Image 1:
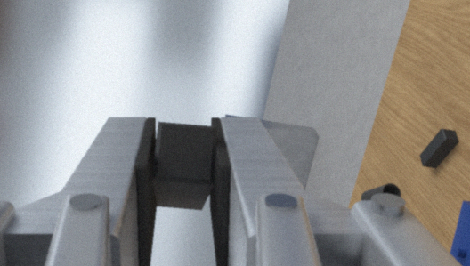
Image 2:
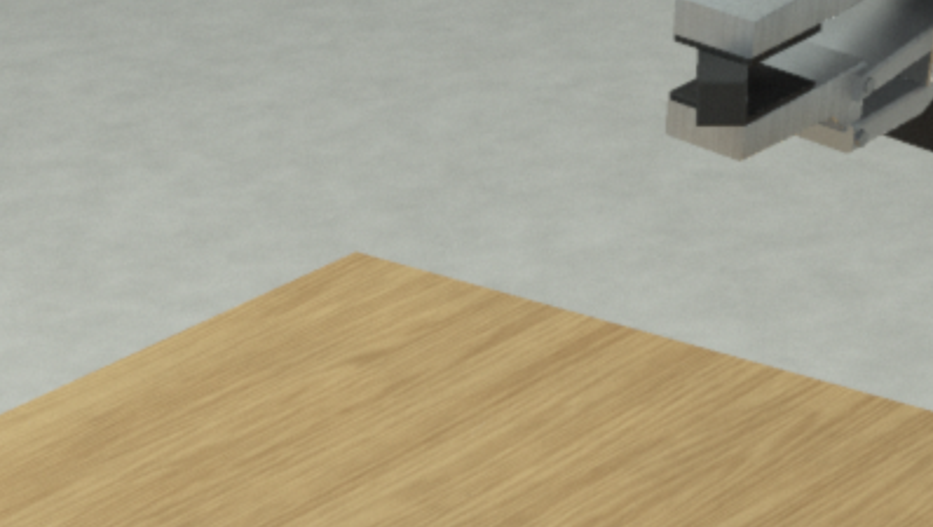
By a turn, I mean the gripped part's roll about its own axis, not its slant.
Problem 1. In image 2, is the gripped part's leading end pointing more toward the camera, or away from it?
Toward
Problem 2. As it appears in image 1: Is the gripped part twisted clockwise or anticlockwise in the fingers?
Clockwise
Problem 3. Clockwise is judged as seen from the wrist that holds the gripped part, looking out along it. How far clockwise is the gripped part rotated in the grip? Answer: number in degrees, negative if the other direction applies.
+4
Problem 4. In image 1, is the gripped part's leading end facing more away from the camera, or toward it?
Away
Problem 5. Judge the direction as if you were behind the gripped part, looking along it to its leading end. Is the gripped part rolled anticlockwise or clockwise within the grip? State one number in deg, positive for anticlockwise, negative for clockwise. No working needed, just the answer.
-4
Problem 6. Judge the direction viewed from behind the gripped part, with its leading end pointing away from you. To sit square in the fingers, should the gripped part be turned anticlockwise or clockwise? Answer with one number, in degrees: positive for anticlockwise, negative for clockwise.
+4
